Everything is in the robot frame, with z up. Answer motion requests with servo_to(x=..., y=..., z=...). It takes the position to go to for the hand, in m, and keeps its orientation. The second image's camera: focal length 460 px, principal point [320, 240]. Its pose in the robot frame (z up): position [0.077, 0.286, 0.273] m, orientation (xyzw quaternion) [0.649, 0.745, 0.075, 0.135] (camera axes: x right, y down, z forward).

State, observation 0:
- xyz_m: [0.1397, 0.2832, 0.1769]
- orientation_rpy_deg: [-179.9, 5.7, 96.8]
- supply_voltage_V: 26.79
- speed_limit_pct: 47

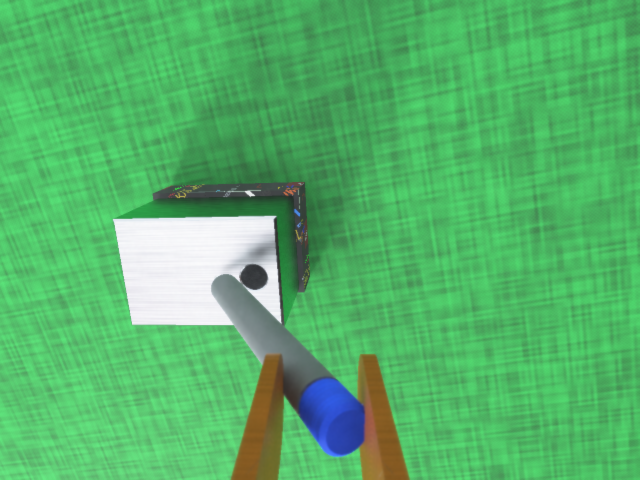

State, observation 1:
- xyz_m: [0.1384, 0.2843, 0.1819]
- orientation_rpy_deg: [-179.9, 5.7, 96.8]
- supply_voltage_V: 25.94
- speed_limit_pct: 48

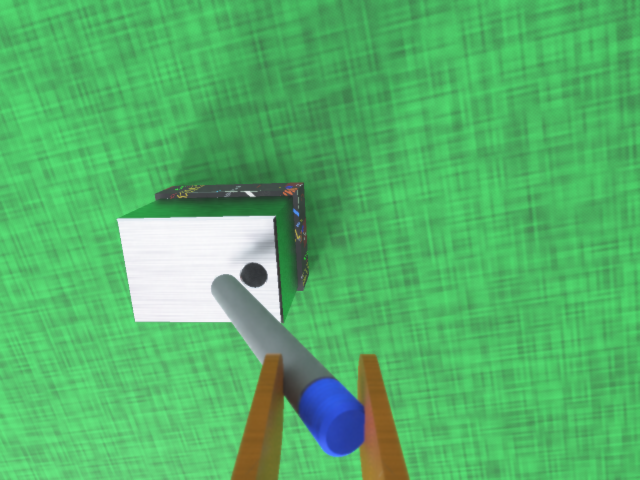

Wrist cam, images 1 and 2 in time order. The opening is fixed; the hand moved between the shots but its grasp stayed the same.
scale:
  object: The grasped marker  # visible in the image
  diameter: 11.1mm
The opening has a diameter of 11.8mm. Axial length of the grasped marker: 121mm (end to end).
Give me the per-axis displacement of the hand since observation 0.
[-0.0013, 0.0011, 0.0050]
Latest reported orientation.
[-179.9, 5.7, 96.8]
